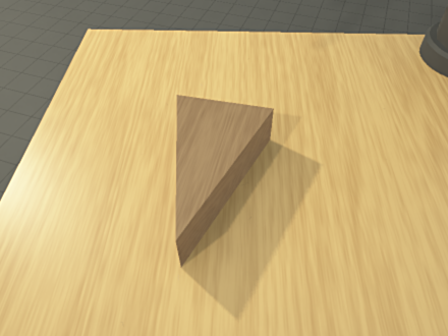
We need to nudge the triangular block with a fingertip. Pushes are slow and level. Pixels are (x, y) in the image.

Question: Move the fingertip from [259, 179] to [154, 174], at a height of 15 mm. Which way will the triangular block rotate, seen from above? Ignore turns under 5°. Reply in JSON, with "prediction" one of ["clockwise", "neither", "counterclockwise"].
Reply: {"prediction": "clockwise"}
